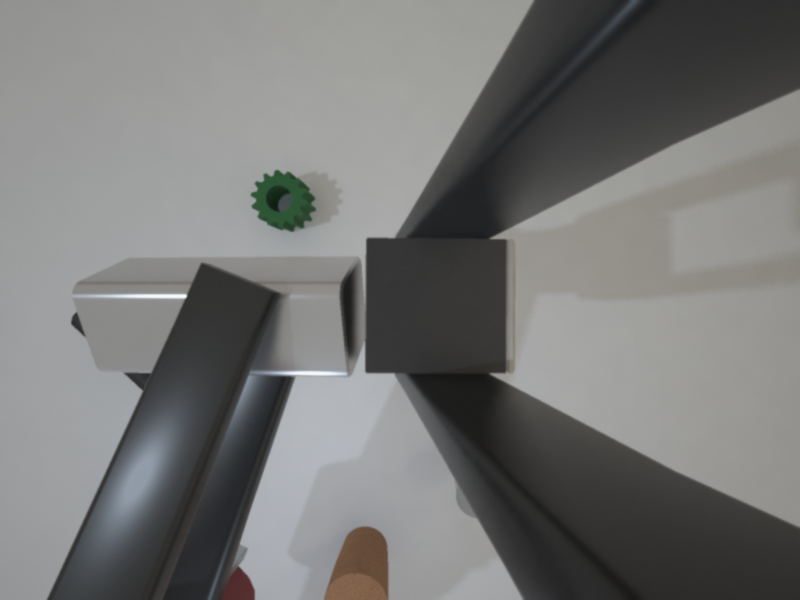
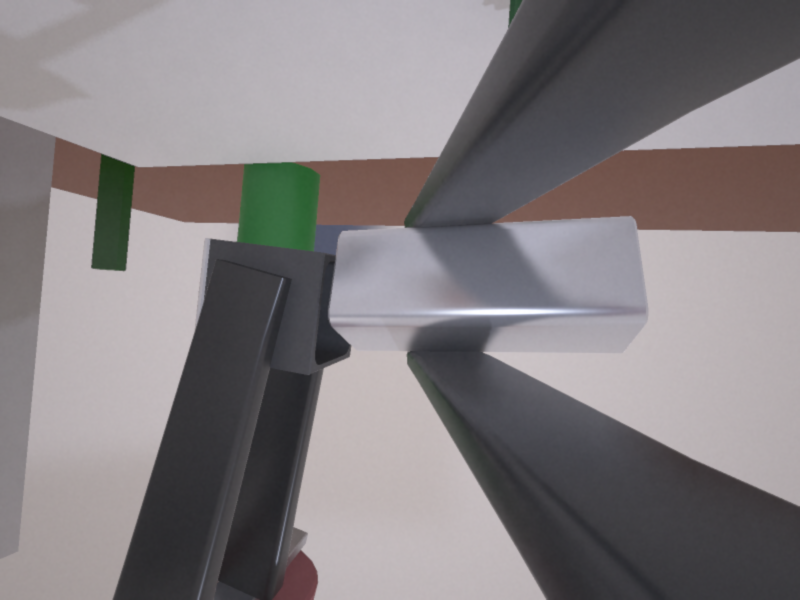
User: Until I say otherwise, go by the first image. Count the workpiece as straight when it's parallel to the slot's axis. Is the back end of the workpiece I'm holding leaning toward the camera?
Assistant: No.

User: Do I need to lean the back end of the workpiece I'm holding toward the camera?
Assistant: Yes.

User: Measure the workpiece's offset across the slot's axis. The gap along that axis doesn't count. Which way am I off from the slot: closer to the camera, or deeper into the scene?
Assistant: Deeper into the scene.

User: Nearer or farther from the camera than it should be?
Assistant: farther

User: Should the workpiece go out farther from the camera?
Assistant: No

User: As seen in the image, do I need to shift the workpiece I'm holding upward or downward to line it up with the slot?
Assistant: upward
